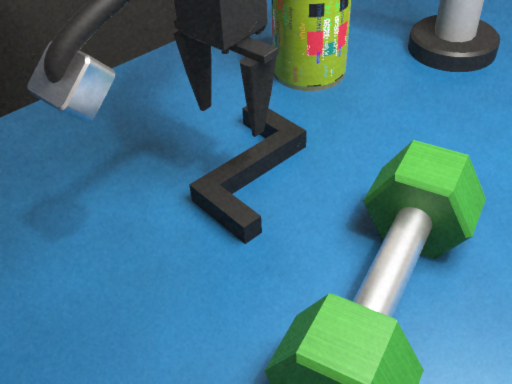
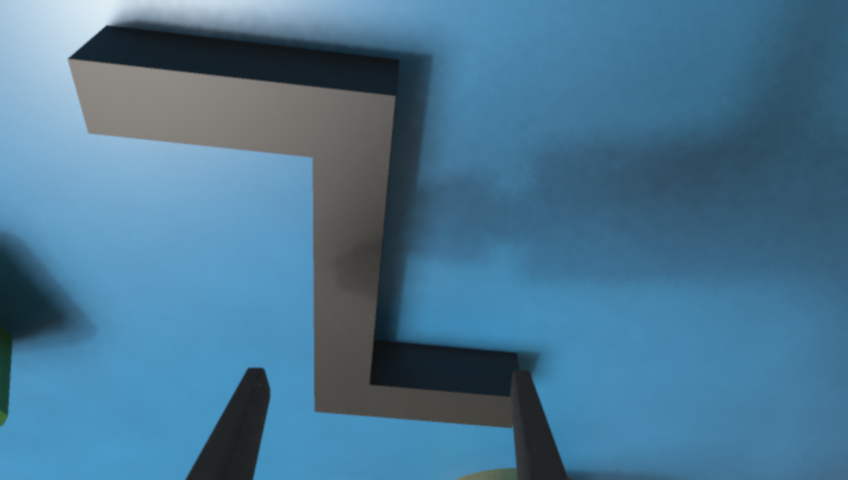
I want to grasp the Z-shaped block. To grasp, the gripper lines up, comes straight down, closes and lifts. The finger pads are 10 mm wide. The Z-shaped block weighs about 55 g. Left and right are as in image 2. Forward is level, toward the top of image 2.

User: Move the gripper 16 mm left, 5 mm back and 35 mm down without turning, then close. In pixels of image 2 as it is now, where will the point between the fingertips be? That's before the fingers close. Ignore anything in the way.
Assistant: (337, 280)

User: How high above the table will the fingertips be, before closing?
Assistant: 15 mm

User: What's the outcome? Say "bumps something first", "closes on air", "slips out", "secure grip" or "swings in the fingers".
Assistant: secure grip

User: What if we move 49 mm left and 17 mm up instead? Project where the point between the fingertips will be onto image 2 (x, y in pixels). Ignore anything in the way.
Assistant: (129, 449)

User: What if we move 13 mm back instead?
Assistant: (391, 415)

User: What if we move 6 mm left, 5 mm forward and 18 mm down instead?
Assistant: (365, 303)
